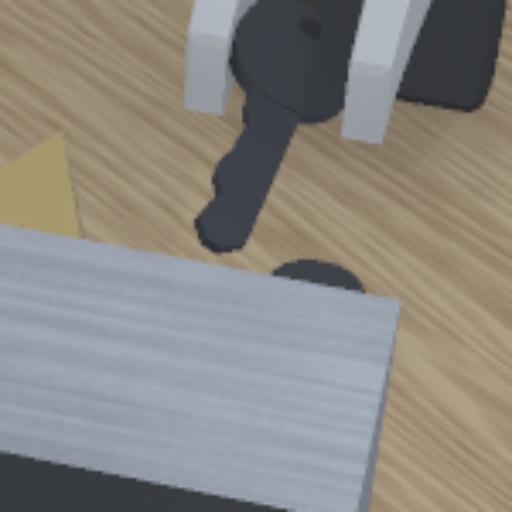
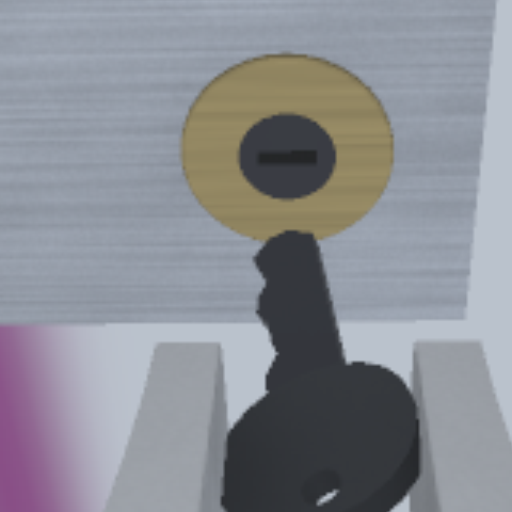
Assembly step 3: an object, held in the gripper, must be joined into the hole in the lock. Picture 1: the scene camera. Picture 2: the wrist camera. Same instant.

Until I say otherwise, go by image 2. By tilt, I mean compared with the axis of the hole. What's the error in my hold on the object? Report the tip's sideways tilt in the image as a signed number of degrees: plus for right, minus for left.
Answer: -6°

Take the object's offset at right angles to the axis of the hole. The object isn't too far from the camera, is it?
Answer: No, it isn't.

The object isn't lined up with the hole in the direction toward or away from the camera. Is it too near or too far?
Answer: Too near

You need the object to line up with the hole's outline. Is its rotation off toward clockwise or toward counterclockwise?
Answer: It's off toward counterclockwise.

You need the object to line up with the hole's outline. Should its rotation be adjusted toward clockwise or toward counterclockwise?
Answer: It should be adjusted toward clockwise.

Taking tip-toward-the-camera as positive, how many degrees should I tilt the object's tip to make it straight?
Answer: 4 degrees

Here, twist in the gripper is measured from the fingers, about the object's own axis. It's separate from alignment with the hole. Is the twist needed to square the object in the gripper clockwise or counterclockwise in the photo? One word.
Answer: clockwise

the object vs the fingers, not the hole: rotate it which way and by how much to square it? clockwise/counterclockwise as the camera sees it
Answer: clockwise, 23°
